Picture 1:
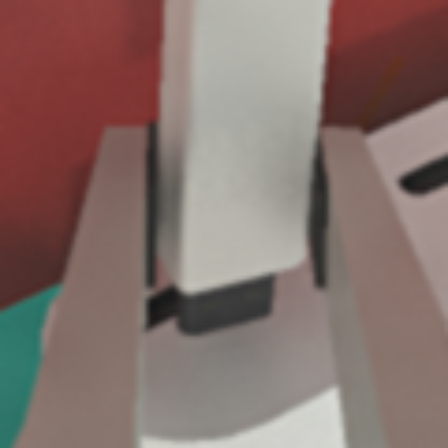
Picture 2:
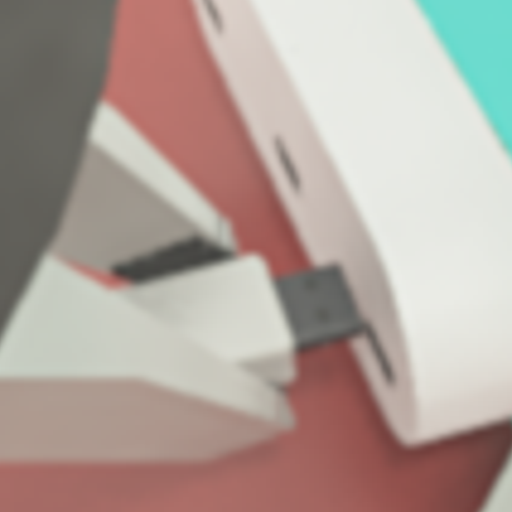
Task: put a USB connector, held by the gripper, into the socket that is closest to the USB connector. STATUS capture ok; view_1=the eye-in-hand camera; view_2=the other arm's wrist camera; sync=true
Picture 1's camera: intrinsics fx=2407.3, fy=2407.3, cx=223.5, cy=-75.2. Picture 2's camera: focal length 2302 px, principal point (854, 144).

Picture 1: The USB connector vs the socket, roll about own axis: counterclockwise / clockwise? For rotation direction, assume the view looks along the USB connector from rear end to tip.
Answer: clockwise

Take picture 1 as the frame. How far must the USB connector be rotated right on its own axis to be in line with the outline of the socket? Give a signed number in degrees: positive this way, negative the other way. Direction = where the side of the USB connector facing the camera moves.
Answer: +14

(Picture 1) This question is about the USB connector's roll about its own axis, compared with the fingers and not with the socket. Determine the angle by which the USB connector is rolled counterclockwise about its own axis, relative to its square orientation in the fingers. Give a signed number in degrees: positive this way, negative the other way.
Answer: +22

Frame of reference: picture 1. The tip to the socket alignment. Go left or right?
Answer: left

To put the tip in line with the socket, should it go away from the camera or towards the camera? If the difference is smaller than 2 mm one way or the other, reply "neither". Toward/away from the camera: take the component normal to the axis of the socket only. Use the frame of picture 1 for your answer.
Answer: away

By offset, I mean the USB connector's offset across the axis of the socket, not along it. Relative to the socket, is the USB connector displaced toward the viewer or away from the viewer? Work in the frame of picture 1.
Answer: Toward the viewer

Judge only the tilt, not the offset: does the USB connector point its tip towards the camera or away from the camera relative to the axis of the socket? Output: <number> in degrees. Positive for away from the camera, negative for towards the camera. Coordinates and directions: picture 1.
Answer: 0
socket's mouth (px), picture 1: (160, 307)
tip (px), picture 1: (224, 319)
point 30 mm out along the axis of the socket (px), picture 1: (174, 18)
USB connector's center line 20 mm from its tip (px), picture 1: (238, 130)
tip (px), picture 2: (351, 298)
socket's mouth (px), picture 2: (379, 353)
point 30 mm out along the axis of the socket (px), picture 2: (48, 442)
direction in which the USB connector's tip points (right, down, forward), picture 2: [0.89, -0.23, 0.39]
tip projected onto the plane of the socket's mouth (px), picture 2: (367, 294)
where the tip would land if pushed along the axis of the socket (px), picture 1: (223, 332)

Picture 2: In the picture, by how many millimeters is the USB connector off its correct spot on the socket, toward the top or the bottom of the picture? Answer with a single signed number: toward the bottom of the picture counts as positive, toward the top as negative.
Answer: -6 mm

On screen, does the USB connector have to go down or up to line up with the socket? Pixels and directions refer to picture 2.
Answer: Down
